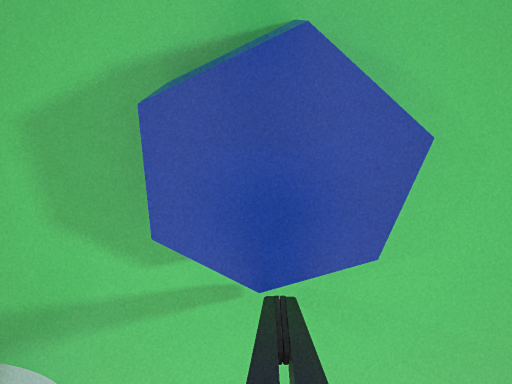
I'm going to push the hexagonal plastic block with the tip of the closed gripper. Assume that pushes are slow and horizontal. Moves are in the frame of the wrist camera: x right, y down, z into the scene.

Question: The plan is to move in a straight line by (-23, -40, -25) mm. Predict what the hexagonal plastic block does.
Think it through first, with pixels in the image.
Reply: The push goes from (279, 301) to (221, 217).
In the image, it goes mostly up.
The center of mass is at (274, 174).
The push's line passes left of the center of mass.
Pushing up, left of the center of mass, turns it clockwise.
Answer: It slides, and turns clockwise by about 25° (seen from above).

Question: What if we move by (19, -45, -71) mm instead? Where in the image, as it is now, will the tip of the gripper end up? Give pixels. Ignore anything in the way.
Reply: (402, 215)

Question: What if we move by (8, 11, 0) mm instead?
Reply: (296, 325)

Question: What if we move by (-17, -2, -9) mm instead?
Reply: (239, 304)

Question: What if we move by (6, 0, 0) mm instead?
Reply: (291, 301)

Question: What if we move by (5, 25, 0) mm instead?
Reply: (290, 357)

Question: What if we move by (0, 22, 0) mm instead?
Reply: (279, 349)
